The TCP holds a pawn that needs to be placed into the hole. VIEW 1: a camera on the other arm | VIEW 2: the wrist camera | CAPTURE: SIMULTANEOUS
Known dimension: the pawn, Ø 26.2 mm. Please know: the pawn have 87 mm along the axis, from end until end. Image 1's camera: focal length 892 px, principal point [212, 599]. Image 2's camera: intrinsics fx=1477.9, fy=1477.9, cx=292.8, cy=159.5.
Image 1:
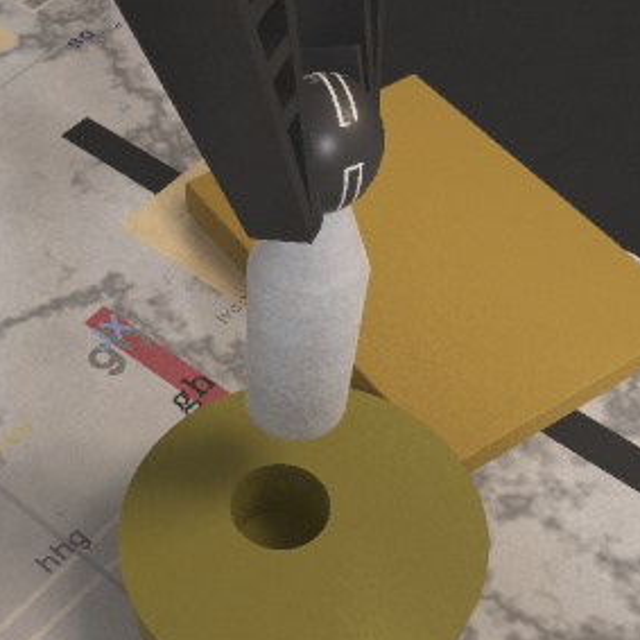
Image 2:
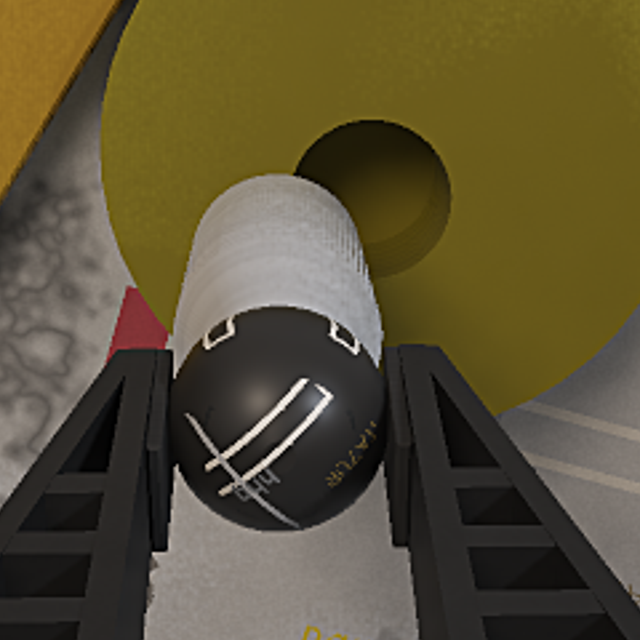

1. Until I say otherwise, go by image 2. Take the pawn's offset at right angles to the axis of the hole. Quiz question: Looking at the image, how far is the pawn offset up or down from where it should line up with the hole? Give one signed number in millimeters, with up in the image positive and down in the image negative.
-4 mm
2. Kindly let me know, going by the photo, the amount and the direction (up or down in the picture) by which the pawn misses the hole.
Down, 4 mm
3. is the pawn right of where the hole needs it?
no
